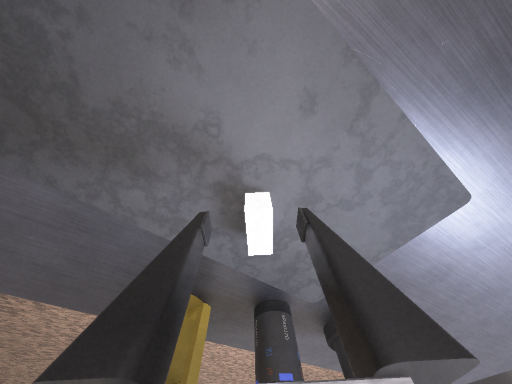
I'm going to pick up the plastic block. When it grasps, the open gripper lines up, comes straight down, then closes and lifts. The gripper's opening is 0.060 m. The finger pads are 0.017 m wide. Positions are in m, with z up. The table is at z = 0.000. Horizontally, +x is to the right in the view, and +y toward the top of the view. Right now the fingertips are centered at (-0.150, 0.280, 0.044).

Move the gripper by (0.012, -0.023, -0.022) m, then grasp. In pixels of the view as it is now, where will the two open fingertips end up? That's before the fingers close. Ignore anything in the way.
(233, 225) and (302, 222)

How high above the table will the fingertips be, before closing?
0.022 m

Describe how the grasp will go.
It's held firmly, and lifts cleanly.

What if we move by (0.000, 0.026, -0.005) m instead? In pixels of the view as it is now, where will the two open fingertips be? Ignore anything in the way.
(207, 182) and (299, 179)

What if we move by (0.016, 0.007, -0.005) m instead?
(233, 207) and (318, 204)

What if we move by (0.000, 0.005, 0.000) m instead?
(209, 214) and (297, 211)

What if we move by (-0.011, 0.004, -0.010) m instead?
(198, 208) and (279, 205)
